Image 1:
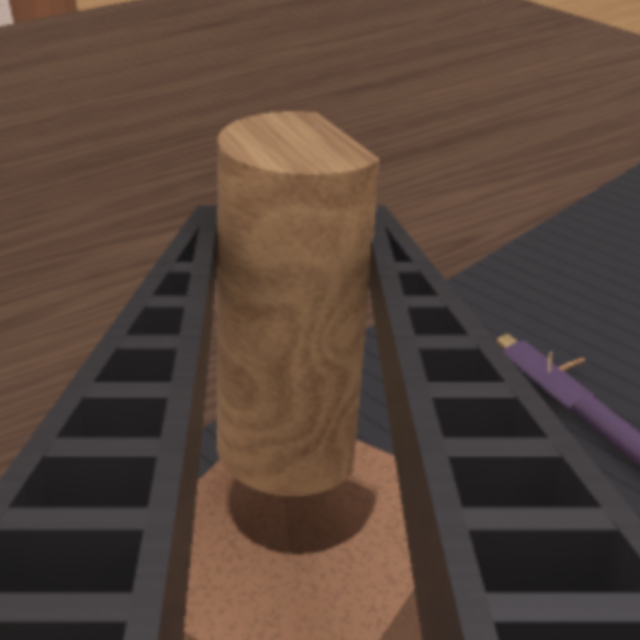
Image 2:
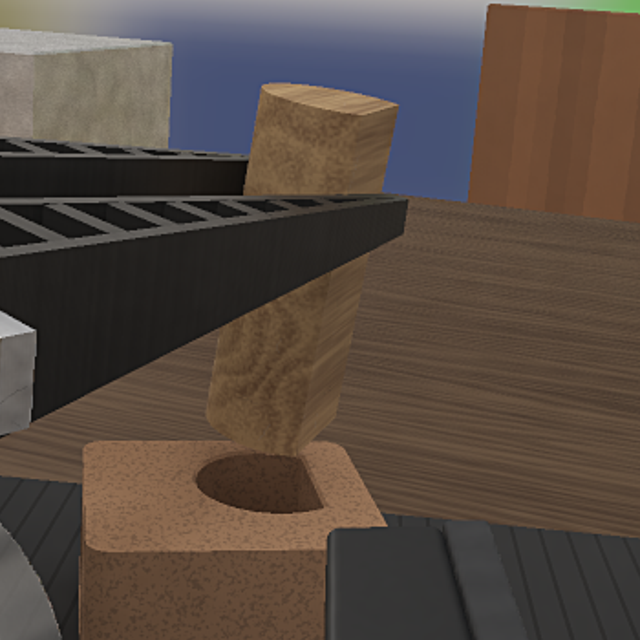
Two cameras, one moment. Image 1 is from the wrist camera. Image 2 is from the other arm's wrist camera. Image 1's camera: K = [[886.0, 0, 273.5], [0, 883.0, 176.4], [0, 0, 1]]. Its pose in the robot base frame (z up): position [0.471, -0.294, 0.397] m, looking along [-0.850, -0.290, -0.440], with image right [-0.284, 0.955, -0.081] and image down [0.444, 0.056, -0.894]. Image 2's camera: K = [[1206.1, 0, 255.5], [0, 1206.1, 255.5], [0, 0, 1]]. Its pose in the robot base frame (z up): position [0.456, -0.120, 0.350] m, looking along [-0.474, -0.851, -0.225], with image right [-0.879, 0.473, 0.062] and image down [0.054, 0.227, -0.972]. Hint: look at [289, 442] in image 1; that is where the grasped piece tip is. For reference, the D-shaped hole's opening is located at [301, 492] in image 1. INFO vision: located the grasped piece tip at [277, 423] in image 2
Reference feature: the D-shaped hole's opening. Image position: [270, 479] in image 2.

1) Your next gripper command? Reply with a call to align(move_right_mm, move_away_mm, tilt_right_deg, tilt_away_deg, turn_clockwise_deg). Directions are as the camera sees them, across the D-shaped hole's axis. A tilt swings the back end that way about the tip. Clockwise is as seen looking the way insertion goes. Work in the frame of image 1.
align(1.7, -3.2, -6, -2, -31)
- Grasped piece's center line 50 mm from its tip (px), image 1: [297, 255]
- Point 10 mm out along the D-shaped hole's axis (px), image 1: [298, 460]
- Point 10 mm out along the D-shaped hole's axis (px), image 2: [273, 439]
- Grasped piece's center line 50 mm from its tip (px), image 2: [316, 216]
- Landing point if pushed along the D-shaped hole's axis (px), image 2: [274, 473]
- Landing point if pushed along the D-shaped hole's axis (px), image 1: [293, 482]

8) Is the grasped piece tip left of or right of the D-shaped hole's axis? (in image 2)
Right

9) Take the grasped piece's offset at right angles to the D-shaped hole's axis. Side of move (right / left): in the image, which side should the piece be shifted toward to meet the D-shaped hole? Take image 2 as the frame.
Left

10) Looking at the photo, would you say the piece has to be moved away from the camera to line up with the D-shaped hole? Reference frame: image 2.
No

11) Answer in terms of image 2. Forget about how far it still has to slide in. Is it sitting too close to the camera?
No
